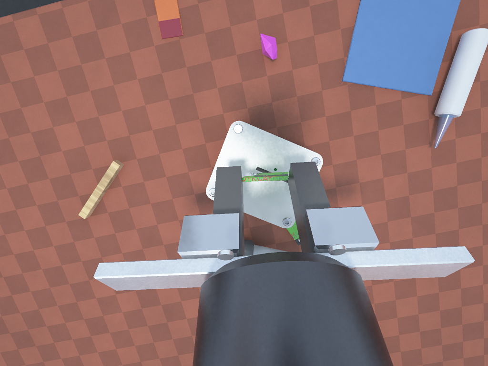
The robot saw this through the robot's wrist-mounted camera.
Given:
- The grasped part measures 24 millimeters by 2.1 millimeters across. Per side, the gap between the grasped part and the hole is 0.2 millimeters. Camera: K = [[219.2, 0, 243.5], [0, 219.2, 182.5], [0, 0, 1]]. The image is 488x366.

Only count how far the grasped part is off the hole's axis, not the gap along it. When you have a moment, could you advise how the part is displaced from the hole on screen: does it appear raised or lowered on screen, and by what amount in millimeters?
Raised, 1.3 mm
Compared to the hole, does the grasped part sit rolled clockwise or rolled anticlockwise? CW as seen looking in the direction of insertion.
Anticlockwise
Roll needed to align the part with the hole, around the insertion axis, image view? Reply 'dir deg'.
cw 26
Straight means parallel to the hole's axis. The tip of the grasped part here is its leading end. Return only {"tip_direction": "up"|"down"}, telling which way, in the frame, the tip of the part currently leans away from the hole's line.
{"tip_direction": "down"}
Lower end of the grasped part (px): (269, 174)
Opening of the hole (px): (272, 174)
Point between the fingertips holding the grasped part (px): (265, 173)
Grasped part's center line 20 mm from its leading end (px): (266, 176)
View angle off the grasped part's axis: 7°
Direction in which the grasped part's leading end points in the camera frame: [0.20, -0.12, 0.97]
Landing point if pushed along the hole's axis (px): (269, 173)
